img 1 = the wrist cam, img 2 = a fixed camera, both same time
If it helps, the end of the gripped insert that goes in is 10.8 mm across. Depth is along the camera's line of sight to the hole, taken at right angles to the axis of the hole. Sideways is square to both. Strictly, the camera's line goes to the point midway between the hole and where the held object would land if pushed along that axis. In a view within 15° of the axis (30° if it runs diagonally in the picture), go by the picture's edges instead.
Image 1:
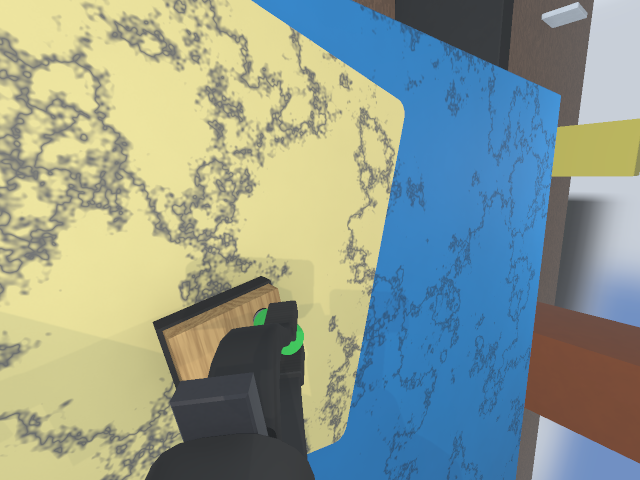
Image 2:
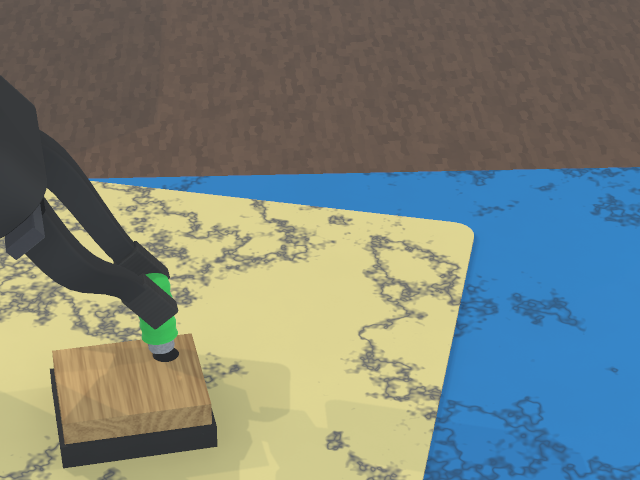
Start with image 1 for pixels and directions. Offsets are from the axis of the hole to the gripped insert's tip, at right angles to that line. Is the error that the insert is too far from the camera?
No
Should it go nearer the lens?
No
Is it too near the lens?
Yes
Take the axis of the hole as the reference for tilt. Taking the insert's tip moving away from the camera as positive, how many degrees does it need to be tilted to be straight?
-7°
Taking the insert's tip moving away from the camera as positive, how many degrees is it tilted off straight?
7°
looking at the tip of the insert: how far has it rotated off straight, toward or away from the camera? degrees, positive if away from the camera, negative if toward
+7°
